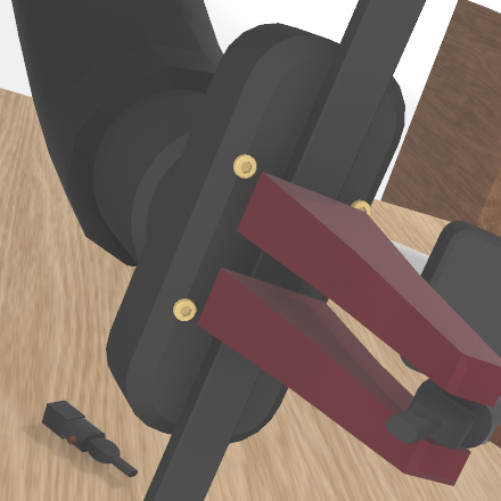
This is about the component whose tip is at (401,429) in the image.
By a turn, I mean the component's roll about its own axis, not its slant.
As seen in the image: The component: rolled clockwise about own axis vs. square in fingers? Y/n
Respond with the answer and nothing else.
Yes

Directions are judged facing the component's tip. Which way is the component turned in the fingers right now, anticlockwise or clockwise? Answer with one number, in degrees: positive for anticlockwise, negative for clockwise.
-4
